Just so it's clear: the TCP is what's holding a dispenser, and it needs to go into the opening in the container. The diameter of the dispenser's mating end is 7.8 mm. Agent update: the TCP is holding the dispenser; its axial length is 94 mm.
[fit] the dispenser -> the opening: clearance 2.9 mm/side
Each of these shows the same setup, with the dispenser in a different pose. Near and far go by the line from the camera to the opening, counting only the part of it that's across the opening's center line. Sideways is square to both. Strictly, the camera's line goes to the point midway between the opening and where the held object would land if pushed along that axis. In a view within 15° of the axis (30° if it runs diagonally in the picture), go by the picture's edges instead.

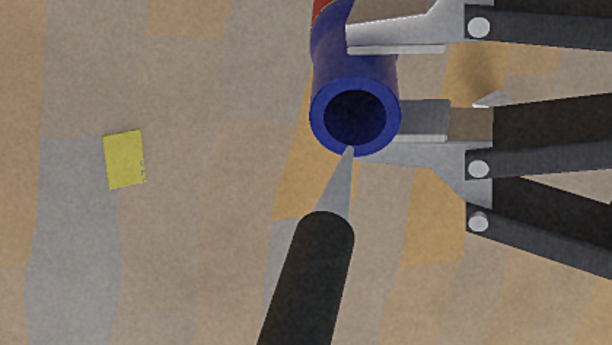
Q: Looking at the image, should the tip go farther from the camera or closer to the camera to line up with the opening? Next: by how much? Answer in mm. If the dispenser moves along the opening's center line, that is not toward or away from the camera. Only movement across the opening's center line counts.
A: 0 mm
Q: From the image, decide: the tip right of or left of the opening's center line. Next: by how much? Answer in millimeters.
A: left, 1 mm
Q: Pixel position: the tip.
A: (350, 149)

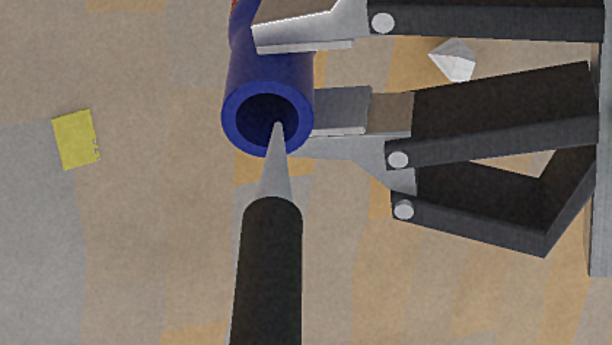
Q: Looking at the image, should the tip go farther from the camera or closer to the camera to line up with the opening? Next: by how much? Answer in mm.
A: farther, 5 mm
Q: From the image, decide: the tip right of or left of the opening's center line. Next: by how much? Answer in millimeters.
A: right, 2 mm
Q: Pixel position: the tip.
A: (278, 125)

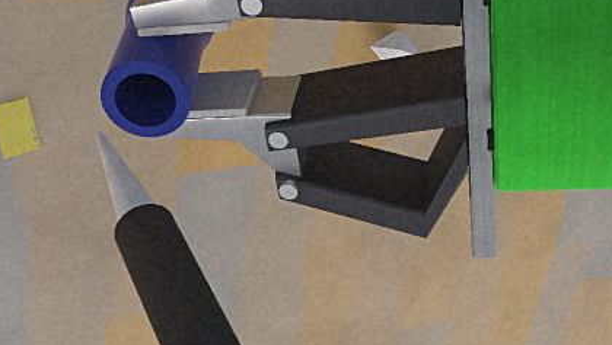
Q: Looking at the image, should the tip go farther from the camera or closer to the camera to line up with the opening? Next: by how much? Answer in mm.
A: farther, 3 mm
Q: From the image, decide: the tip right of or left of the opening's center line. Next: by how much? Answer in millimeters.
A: left, 7 mm
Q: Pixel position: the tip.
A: (99, 135)

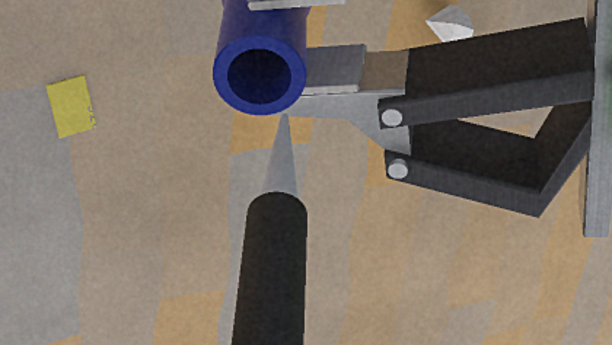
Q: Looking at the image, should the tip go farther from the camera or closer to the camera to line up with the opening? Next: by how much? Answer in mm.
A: closer, 1 mm
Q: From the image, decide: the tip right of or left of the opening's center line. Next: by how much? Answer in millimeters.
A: right, 6 mm
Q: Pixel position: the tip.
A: (284, 116)

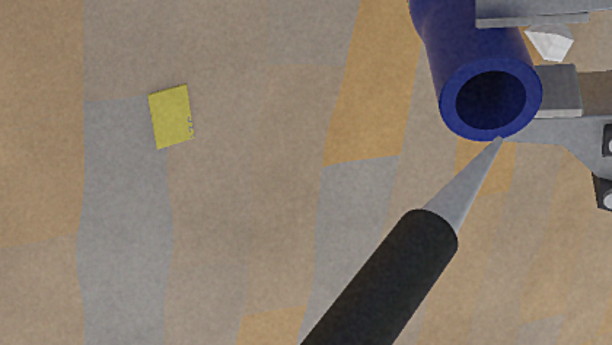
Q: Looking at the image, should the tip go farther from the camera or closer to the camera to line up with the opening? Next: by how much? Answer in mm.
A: closer, 2 mm
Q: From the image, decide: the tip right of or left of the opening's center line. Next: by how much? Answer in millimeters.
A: left, 1 mm
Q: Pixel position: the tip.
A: (499, 139)

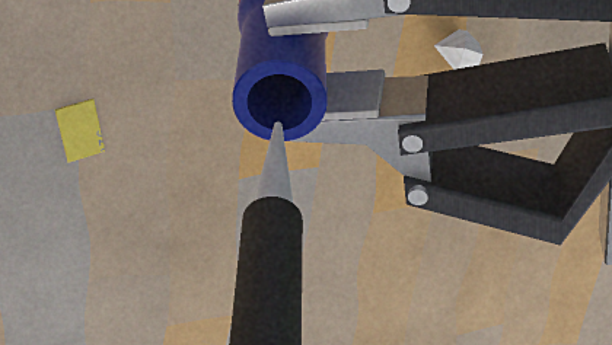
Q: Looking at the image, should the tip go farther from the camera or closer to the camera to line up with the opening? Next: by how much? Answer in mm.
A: 0 mm
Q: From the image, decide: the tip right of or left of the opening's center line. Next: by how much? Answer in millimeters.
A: 0 mm
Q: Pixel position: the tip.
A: (278, 125)

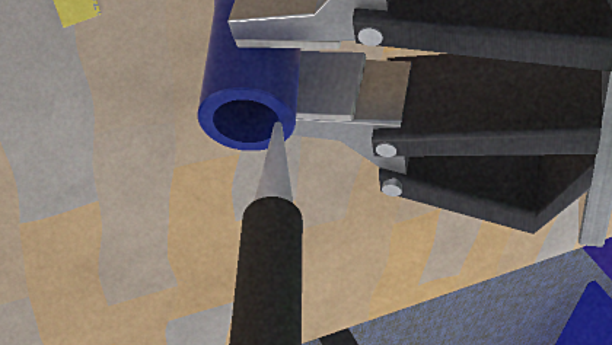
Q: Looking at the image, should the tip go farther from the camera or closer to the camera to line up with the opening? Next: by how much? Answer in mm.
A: farther, 1 mm
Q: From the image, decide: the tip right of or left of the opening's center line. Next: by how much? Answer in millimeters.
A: right, 6 mm
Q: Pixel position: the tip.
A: (278, 125)

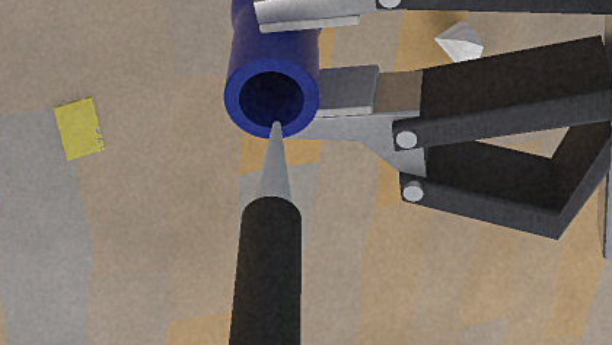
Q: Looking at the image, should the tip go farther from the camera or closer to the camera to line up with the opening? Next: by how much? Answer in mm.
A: closer, 1 mm
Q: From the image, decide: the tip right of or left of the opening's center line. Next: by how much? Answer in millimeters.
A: right, 1 mm
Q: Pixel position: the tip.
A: (276, 124)
